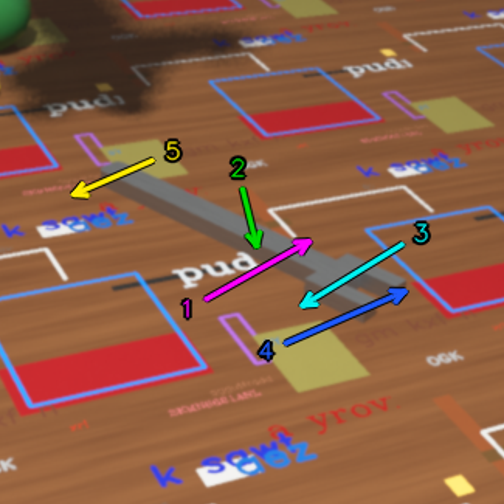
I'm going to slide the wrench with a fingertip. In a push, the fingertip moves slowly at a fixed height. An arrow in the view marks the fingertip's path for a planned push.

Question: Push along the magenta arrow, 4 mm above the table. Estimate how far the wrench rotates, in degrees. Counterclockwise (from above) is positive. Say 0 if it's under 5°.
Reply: 20
